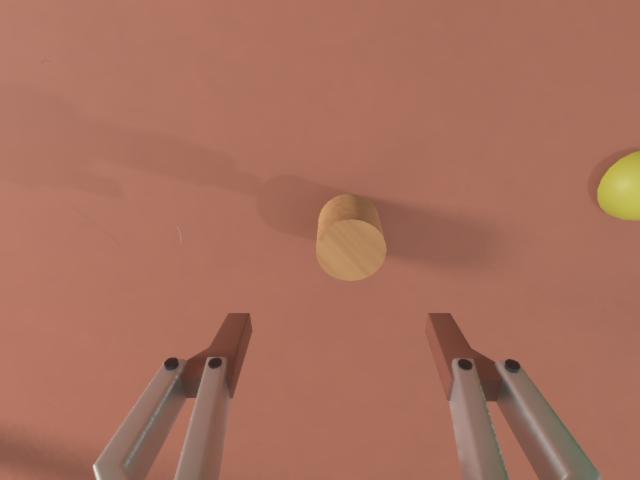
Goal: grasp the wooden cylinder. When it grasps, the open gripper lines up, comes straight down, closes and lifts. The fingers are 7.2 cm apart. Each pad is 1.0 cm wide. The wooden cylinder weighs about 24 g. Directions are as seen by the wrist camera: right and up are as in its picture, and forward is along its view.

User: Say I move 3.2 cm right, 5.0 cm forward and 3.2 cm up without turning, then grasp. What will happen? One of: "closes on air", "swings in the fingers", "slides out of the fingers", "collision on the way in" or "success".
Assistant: collision on the way in

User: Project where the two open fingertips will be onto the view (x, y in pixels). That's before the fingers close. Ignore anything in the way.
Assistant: (326, 244) and (458, 243)
